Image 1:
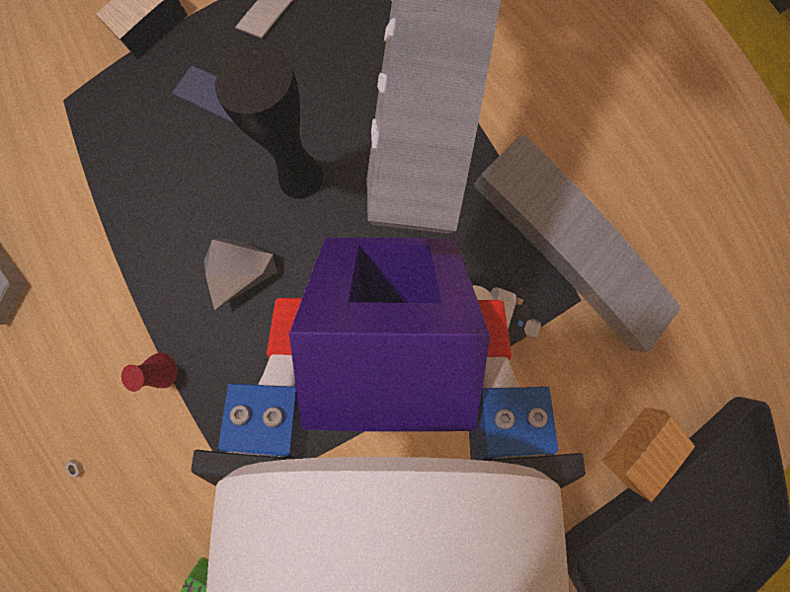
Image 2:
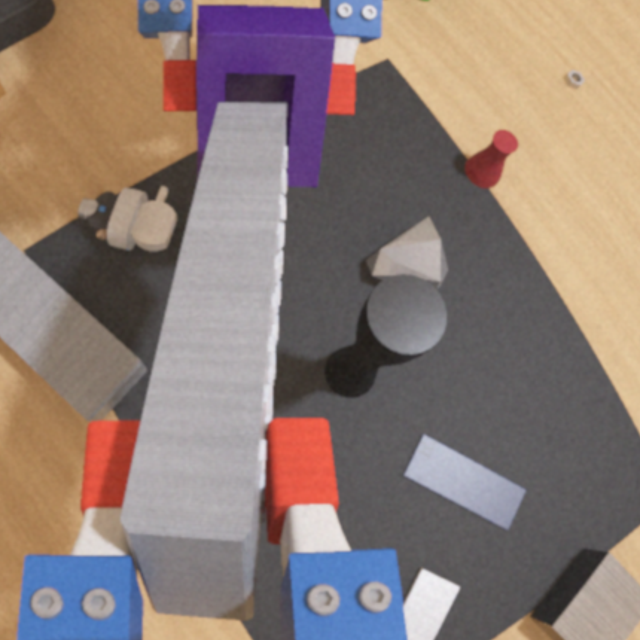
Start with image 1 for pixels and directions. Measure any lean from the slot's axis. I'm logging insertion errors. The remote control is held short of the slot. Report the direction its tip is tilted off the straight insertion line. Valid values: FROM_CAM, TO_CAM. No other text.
FROM_CAM
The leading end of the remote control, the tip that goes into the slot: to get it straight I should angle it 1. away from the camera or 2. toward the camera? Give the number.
2
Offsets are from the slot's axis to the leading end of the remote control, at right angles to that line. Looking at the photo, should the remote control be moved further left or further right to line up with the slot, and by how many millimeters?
Further left, 2.3 mm
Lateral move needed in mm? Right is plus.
-2.3 mm
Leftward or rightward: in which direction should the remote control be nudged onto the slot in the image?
Leftward
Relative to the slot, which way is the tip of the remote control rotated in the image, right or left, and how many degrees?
Left, 7 degrees
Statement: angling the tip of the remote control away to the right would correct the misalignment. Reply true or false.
true
